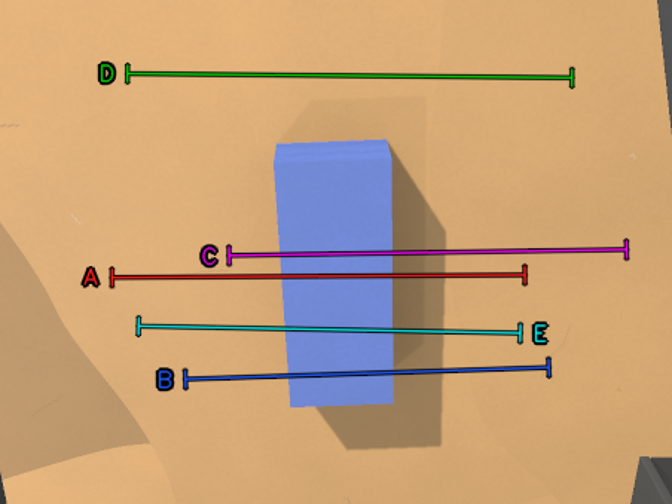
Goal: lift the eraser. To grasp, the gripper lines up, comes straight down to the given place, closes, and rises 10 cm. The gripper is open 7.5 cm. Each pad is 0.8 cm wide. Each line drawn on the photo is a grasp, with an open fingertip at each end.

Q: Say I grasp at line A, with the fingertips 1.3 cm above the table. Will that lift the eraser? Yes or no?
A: No
